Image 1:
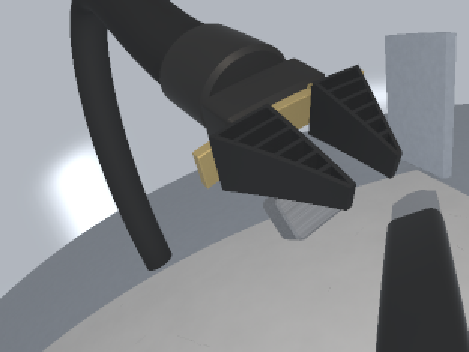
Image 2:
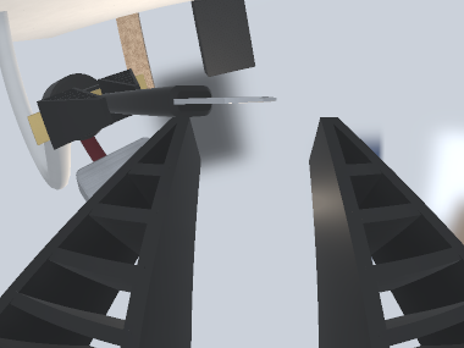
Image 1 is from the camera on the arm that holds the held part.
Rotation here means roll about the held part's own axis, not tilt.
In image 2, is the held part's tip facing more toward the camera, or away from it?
toward
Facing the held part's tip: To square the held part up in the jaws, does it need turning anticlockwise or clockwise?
anticlockwise
